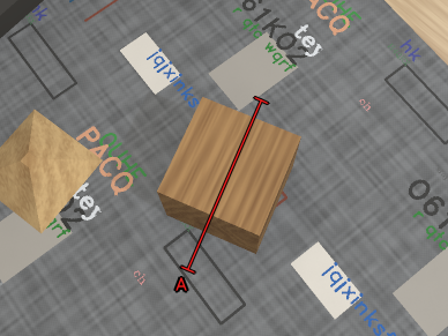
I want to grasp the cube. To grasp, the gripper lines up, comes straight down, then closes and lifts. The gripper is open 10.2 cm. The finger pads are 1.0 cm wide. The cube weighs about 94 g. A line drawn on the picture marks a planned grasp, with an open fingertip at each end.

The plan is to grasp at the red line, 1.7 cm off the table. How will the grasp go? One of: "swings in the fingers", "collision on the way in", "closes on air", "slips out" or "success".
success
